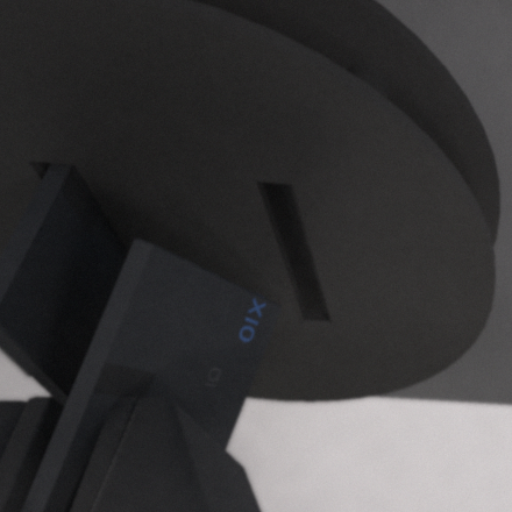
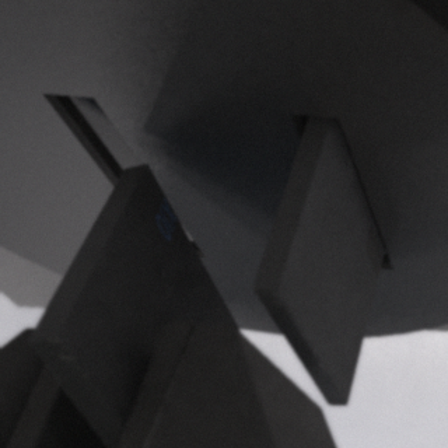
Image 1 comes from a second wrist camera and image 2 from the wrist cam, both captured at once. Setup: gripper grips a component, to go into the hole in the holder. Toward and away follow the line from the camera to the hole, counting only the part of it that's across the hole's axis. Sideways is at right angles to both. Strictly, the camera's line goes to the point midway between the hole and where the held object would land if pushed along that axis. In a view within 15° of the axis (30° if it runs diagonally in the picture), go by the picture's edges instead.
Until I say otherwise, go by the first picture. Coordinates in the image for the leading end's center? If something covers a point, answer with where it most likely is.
[220, 276]

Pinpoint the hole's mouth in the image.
[296, 263]

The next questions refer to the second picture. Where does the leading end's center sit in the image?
[193, 265]

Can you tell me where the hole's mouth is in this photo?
[134, 186]

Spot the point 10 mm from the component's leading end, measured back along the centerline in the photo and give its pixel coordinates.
[178, 313]

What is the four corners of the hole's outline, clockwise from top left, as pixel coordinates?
[51, 98], [90, 101], [199, 254], [168, 252]

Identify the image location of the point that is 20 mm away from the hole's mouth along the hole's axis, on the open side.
[60, 349]

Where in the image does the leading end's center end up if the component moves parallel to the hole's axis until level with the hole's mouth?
[211, 216]

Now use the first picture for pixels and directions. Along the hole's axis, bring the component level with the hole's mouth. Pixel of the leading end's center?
[234, 233]

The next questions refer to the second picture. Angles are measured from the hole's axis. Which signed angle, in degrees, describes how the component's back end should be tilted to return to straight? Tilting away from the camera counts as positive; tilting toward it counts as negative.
+31.7°

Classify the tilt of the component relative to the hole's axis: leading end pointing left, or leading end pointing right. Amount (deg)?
0.0°

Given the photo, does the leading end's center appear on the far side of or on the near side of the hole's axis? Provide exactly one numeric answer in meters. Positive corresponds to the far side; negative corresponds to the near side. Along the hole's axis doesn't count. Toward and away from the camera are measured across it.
0.0007

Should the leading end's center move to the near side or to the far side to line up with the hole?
near side

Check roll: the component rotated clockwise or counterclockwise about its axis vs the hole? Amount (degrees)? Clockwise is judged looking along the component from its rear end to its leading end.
counterclockwise, 9.2°

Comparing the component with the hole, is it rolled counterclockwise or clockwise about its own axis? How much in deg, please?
counterclockwise, 9.2°

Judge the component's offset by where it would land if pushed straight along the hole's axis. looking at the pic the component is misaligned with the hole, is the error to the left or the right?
to the right

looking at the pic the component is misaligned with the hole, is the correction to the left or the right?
to the left
